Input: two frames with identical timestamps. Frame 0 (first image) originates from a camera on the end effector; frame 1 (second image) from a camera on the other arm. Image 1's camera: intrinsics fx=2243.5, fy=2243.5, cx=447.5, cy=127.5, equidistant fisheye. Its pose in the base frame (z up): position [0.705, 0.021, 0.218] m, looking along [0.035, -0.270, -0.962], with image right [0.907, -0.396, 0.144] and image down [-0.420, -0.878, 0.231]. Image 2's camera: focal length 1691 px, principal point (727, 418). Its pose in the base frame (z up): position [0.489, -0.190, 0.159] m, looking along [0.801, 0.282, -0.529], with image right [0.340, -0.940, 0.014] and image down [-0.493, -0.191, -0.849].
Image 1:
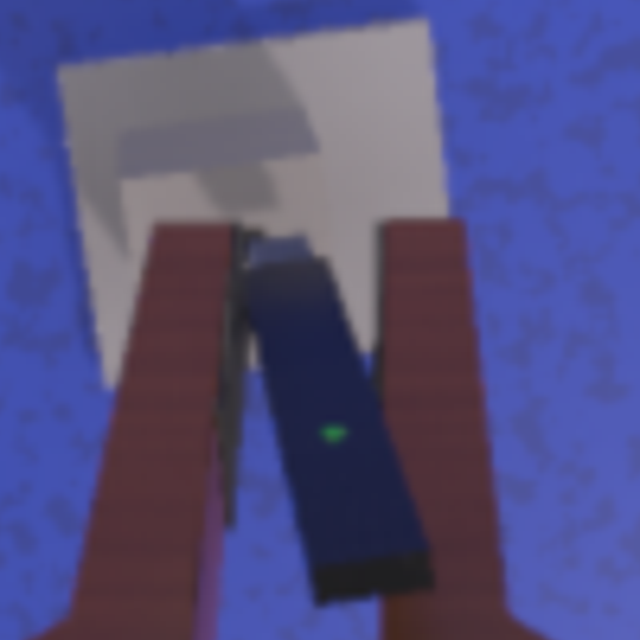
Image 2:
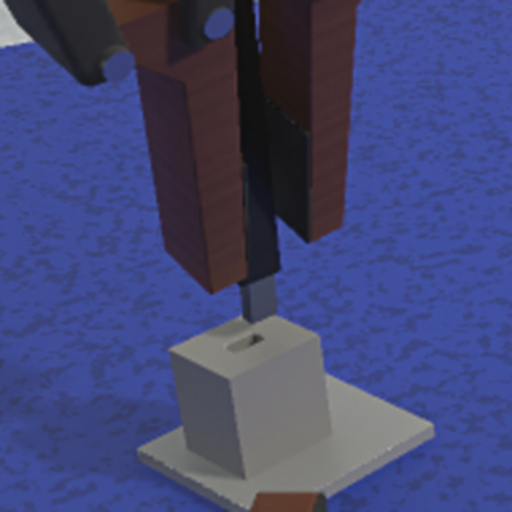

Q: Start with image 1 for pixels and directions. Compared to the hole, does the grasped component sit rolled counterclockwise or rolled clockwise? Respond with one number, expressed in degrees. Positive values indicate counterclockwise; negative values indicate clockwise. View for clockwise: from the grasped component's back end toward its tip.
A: -0.4

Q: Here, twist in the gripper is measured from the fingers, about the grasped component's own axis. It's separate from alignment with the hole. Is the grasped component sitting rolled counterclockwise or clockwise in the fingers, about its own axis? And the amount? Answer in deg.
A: Counterclockwise, 4.6 degrees

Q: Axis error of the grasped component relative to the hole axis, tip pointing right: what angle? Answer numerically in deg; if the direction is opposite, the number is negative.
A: -0.6

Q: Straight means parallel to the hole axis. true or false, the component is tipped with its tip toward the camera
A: true

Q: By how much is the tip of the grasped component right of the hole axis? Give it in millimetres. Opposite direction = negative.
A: +4.0
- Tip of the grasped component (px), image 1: (277, 249)
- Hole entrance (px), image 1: (231, 248)
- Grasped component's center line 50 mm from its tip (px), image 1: (343, 479)
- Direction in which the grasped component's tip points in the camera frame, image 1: [-0.16, -0.26, 0.95]
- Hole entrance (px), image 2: (244, 342)
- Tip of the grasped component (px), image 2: (261, 316)
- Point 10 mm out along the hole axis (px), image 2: (236, 288)
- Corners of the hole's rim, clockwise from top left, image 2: (222, 346), (253, 331), (266, 337), (235, 352)
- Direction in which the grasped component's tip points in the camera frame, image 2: [-0.05, 0.84, 0.54]
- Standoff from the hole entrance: 3.0 mm
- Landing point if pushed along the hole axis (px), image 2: (263, 332)
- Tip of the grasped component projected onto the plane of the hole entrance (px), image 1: (275, 240)
